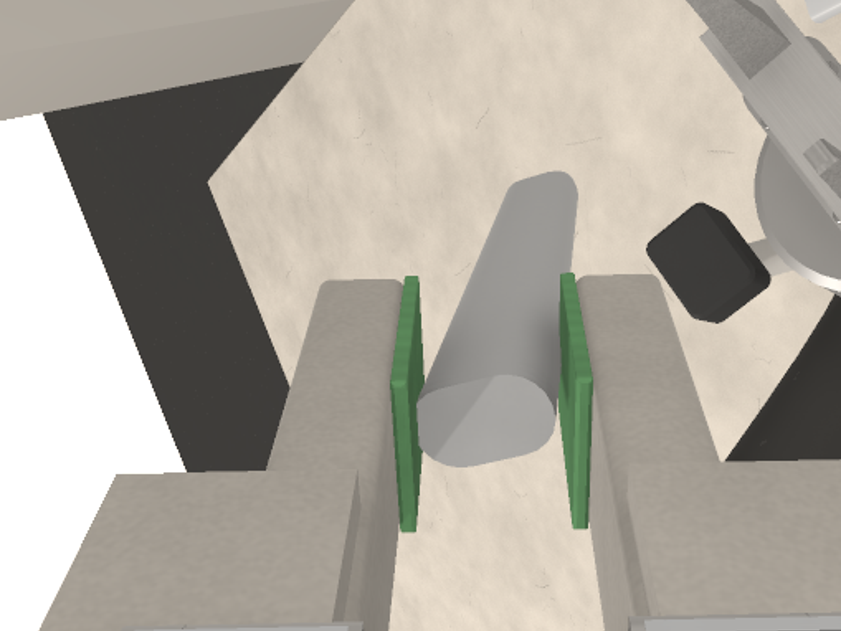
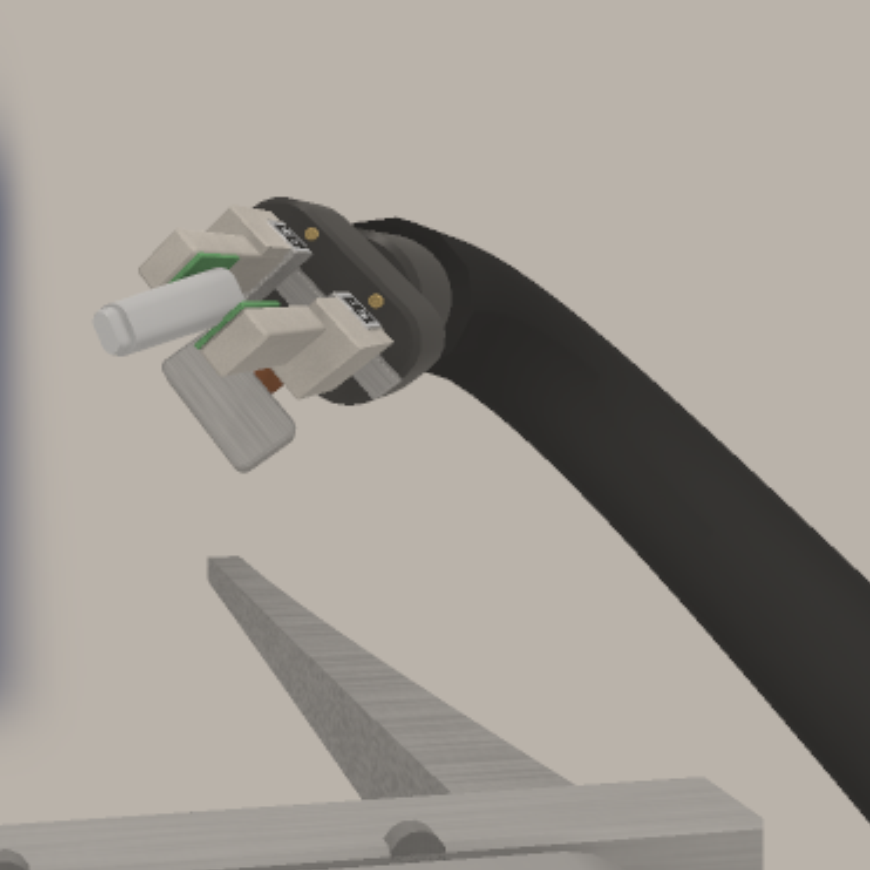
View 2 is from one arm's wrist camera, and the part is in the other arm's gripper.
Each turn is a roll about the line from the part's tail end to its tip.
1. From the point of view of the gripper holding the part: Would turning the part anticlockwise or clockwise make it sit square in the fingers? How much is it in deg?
Clockwise, 19 deg
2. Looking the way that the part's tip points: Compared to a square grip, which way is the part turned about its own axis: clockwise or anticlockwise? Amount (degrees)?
Anticlockwise, 19 deg
